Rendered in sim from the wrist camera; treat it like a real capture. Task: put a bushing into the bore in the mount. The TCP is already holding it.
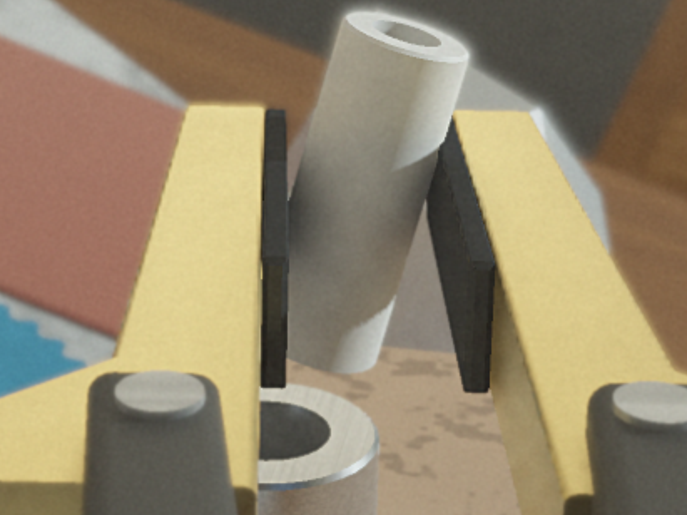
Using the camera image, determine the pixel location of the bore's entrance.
(266, 429)

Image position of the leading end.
(314, 340)

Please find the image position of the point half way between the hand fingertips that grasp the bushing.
(356, 162)

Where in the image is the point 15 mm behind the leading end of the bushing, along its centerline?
(365, 169)

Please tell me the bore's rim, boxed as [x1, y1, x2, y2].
[201, 400, 331, 460]

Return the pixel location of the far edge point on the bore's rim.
(267, 400)

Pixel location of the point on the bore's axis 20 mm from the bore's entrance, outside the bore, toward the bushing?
(270, 197)

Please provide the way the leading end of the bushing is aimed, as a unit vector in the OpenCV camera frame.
[-0.26, 0.94, 0.22]

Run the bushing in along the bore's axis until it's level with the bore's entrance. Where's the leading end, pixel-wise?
(312, 435)

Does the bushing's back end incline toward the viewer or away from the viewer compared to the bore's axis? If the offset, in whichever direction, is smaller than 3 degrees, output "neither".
neither

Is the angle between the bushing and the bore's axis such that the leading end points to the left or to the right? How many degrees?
14 degrees left

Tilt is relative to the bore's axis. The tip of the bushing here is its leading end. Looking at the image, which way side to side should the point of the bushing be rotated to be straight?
Right
